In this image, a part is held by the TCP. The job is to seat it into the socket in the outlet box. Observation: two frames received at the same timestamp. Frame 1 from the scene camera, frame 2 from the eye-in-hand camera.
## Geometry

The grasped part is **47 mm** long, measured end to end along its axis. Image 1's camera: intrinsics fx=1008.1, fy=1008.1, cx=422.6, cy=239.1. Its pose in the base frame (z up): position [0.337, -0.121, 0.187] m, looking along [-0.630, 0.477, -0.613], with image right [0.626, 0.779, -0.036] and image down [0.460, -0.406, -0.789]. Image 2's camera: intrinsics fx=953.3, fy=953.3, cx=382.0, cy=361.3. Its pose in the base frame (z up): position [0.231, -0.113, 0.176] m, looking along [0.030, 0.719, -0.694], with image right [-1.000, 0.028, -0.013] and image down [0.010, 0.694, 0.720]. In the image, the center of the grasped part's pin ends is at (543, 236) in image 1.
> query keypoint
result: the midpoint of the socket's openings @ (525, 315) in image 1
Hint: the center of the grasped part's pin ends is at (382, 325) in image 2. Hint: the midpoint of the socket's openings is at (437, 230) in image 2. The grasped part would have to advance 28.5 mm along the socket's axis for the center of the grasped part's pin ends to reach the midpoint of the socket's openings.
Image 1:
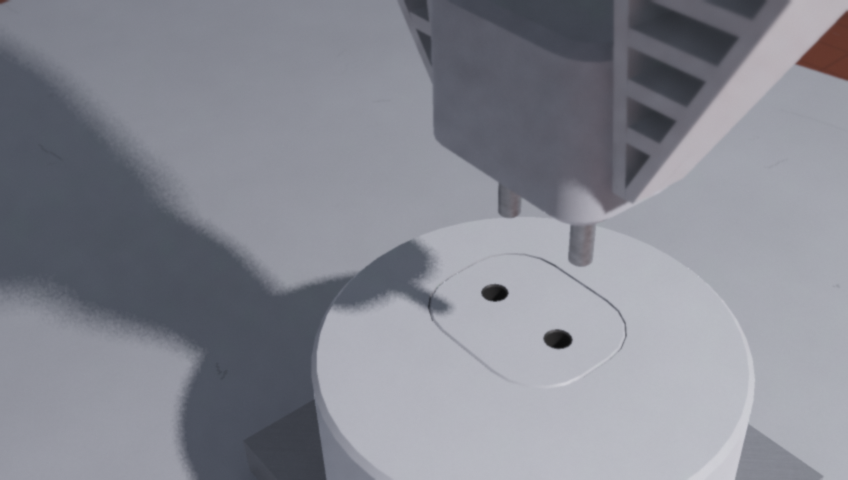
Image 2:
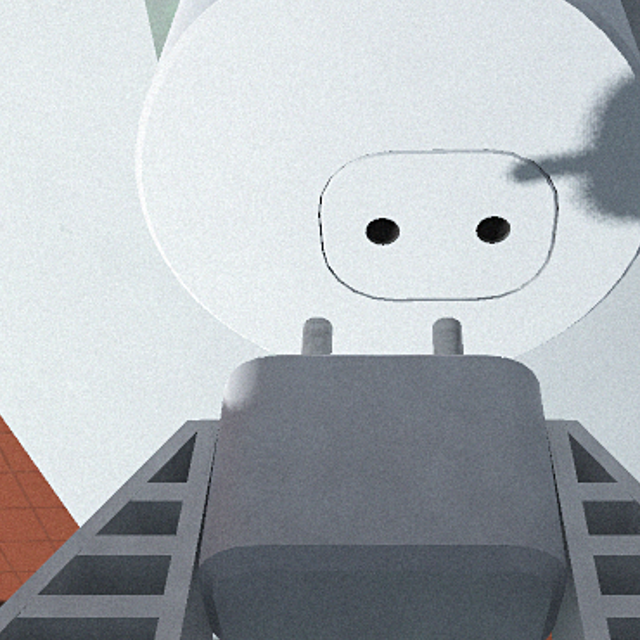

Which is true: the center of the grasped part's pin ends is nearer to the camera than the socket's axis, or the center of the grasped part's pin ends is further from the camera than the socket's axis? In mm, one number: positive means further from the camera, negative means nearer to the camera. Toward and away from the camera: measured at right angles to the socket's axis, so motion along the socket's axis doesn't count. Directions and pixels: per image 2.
-5

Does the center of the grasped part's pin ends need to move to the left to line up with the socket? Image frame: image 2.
No

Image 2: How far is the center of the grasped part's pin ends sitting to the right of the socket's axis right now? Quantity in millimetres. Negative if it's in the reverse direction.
-9

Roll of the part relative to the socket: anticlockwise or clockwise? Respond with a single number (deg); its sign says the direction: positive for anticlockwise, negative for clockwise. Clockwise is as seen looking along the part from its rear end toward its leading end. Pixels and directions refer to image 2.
-2

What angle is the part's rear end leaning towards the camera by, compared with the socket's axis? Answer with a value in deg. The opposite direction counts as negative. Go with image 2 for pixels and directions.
-1

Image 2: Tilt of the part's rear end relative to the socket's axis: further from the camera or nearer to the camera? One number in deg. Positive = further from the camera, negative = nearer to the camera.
+1
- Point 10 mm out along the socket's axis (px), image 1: (526, 278)
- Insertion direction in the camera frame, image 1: [0.04, 0.79, 0.61]
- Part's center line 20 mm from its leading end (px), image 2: (382, 431)
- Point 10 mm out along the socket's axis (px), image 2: (439, 268)
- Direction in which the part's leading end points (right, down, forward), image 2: [0.00, -0.74, 0.68]
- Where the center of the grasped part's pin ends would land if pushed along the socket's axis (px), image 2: (384, 208)
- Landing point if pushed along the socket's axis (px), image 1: (538, 349)
